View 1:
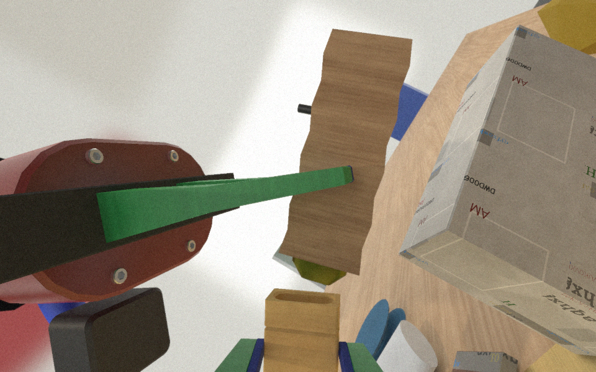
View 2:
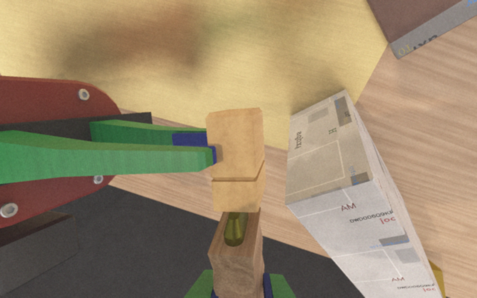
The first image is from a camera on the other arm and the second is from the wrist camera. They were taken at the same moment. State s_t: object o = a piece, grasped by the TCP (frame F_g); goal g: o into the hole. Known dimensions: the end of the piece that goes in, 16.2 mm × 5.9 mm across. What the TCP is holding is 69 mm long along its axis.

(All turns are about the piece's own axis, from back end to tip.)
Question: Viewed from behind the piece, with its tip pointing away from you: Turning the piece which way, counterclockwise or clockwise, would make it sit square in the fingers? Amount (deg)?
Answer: Clockwise, 7°
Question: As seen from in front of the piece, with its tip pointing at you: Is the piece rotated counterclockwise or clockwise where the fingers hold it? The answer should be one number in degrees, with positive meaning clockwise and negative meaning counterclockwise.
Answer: 7
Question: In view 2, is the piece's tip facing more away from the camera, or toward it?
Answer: Toward
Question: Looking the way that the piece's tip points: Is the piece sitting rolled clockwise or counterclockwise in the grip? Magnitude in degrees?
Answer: Counterclockwise, 7°
